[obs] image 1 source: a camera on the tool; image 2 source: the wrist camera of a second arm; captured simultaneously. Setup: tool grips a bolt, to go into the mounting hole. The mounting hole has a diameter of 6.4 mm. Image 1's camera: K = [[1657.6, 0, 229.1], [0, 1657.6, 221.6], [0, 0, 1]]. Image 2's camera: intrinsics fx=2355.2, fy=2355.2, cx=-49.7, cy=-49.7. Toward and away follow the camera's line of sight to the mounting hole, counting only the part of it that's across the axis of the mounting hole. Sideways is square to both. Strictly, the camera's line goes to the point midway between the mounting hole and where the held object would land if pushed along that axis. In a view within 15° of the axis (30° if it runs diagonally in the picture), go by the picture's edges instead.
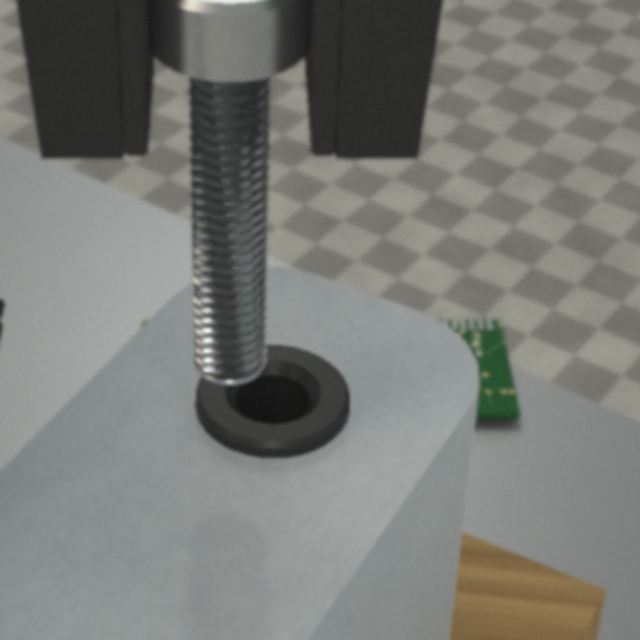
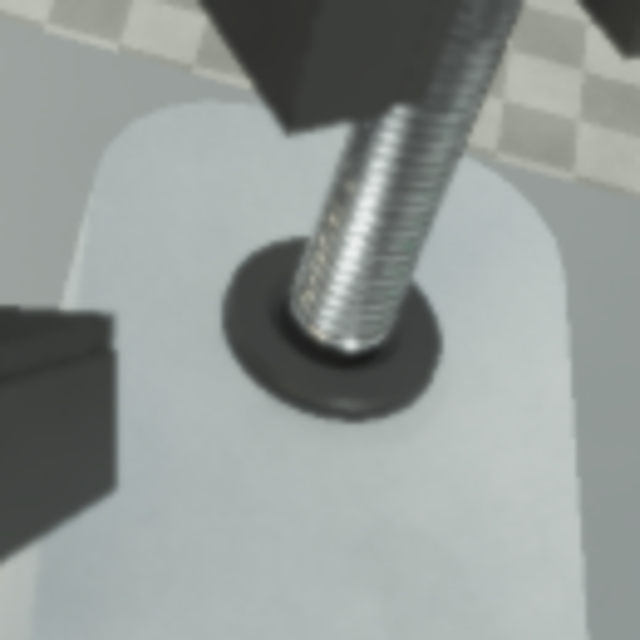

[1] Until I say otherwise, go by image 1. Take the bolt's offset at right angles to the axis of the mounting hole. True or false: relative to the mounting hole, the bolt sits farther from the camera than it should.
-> False
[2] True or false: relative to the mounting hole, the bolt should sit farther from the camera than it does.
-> True
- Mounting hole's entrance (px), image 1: (272, 391)
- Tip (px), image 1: (229, 362)
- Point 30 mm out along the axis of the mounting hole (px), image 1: (278, 87)
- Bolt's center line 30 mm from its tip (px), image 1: (229, 36)
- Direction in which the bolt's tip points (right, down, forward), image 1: [0.00, 0.81, 0.58]
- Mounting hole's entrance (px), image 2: (335, 316)
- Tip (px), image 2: (341, 309)
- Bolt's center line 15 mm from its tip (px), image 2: (411, 123)
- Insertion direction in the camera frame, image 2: [-0.13, 0.74, 0.66]
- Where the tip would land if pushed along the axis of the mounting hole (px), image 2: (313, 381)
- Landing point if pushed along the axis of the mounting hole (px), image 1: (229, 423)
